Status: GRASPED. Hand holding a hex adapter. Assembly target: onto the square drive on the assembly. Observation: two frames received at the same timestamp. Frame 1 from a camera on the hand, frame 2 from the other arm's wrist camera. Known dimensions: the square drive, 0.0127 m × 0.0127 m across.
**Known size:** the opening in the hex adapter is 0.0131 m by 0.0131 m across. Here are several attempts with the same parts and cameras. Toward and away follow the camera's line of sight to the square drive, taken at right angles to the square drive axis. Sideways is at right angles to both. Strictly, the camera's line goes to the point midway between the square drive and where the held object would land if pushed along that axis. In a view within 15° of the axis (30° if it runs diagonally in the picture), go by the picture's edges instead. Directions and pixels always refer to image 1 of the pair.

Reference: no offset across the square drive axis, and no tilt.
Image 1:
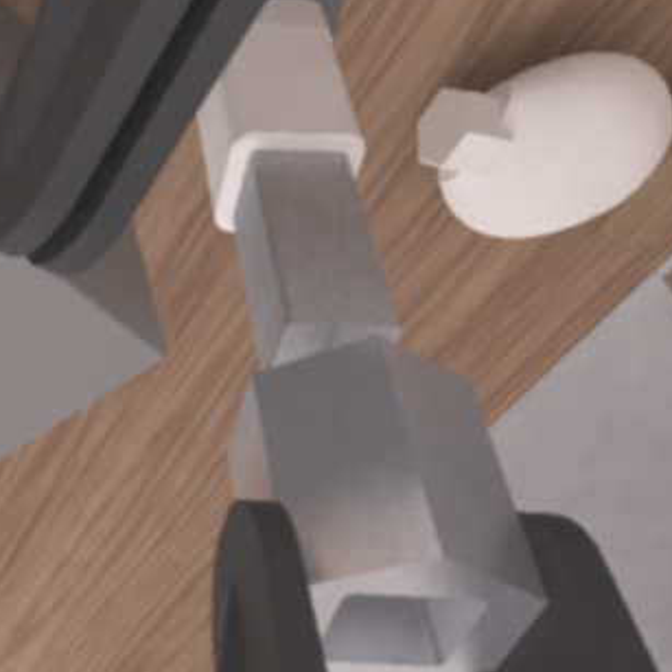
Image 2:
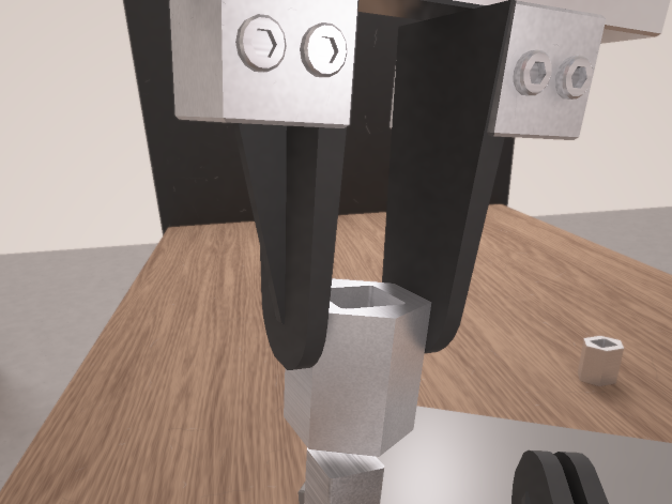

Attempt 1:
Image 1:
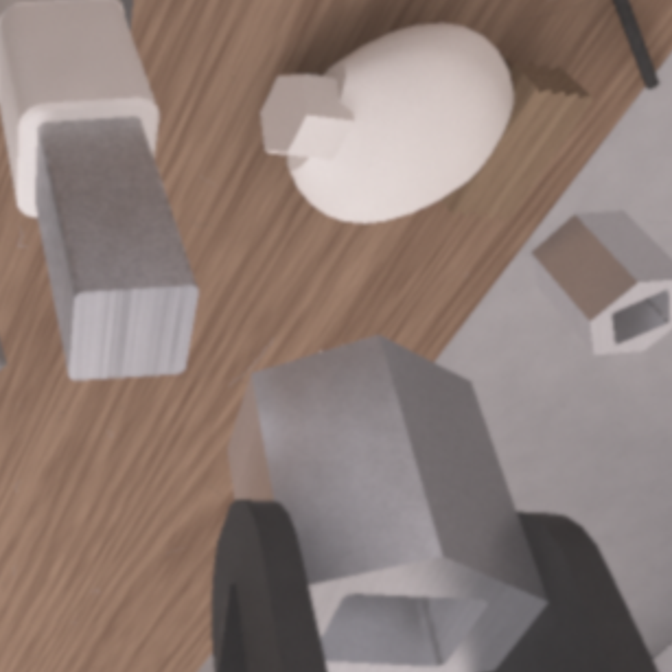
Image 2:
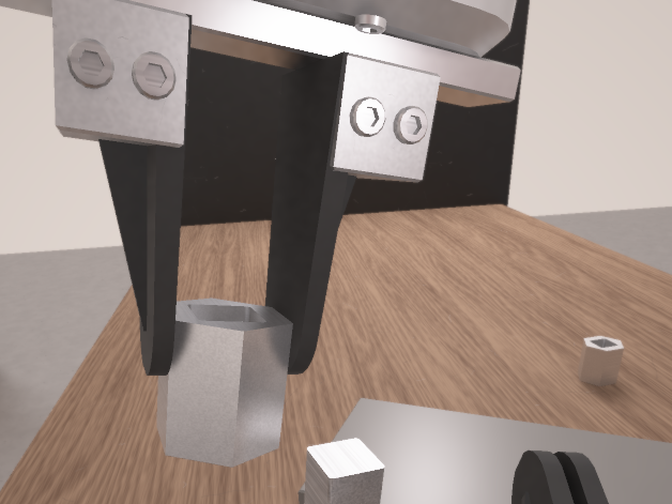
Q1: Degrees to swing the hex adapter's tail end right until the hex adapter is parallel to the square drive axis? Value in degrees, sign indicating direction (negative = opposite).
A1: +7
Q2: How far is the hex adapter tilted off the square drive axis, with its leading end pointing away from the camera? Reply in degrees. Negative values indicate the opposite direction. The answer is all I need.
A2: -1
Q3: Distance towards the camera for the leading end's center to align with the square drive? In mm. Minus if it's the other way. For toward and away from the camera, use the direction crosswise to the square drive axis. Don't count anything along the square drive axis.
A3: +20.1

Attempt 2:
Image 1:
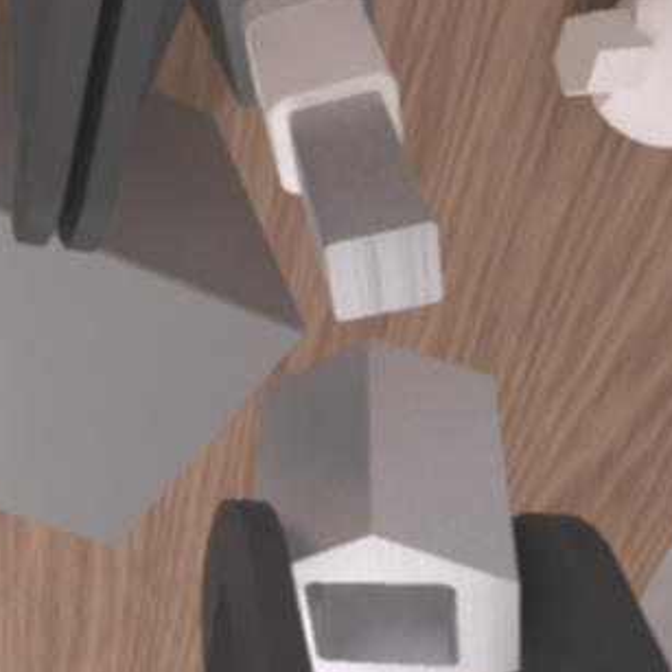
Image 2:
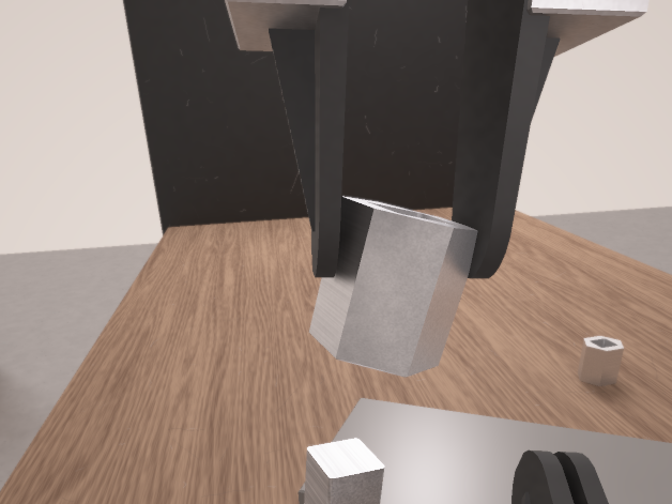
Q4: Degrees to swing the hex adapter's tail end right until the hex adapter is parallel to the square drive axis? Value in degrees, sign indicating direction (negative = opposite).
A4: +10
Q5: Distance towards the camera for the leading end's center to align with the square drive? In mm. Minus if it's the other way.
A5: +1.4

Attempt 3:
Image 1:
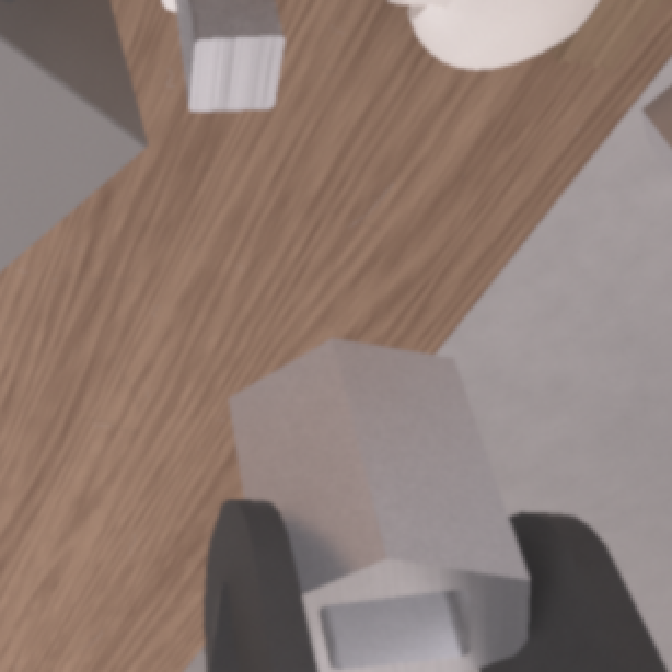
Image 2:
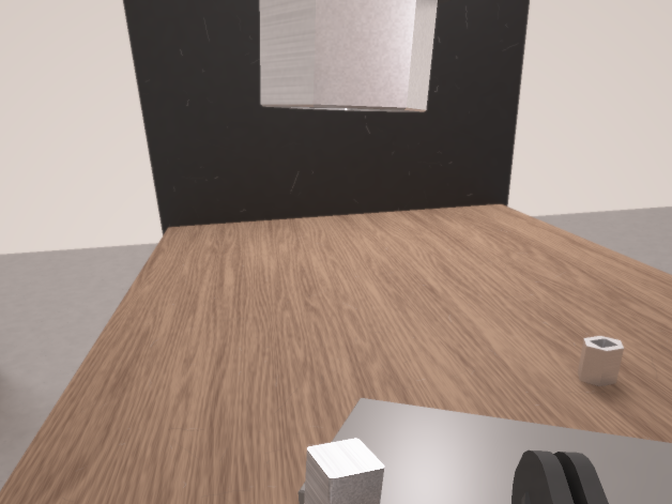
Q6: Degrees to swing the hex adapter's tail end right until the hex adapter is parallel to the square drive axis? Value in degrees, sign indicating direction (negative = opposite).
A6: -1

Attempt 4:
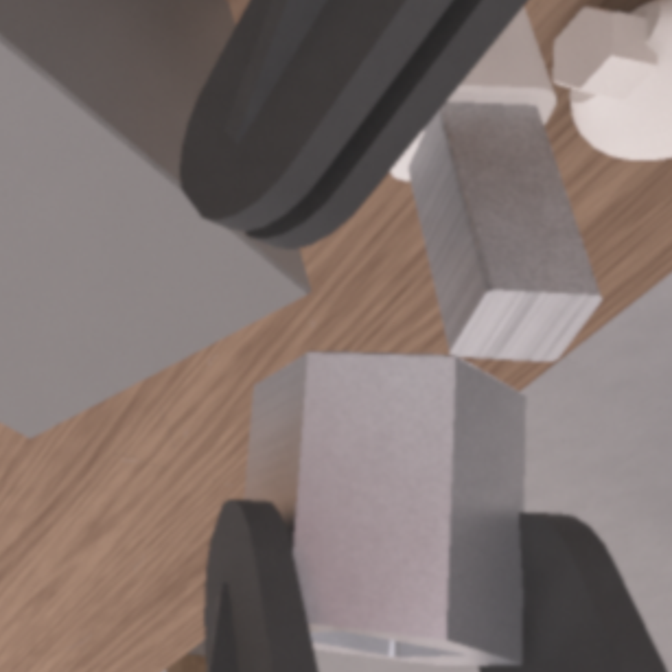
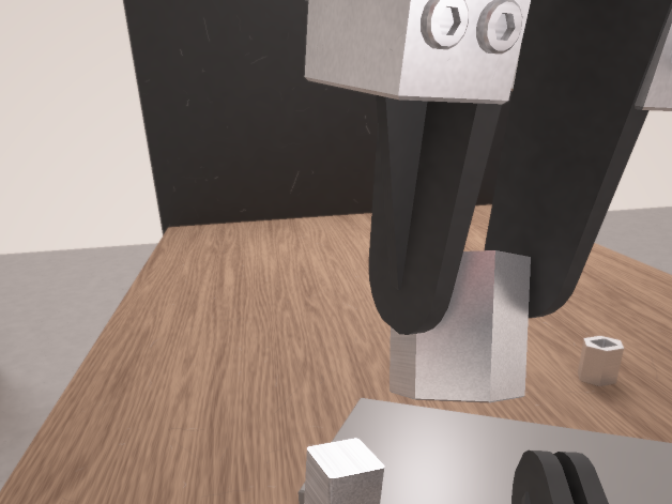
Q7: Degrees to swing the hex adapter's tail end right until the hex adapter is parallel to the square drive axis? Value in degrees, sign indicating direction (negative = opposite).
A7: +13
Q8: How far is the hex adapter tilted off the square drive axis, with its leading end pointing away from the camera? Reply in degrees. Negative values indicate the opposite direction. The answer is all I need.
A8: -15
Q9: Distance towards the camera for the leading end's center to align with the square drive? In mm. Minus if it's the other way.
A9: -15.2

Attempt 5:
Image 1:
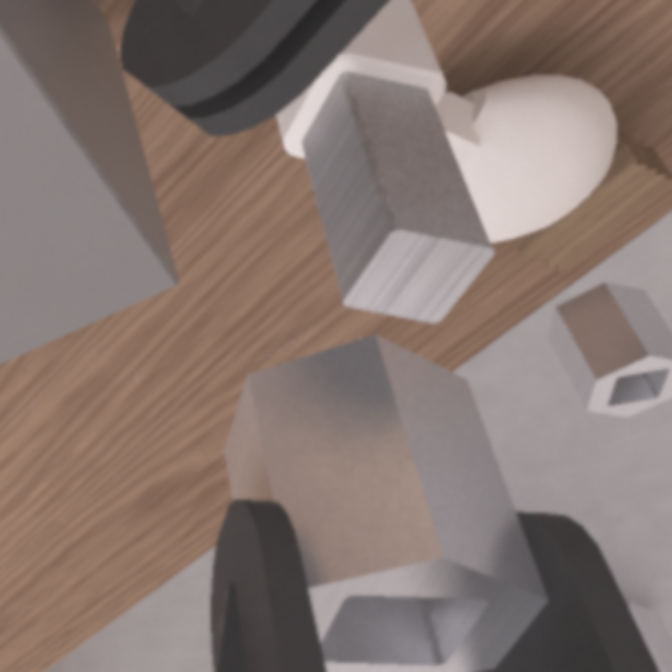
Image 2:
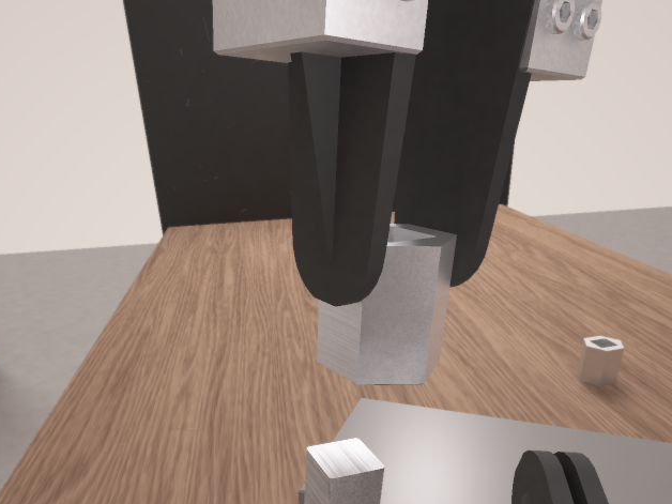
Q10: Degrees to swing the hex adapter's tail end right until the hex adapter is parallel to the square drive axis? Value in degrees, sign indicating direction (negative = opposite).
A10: -1
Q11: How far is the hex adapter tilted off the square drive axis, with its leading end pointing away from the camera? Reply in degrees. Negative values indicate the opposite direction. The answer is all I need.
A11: -1
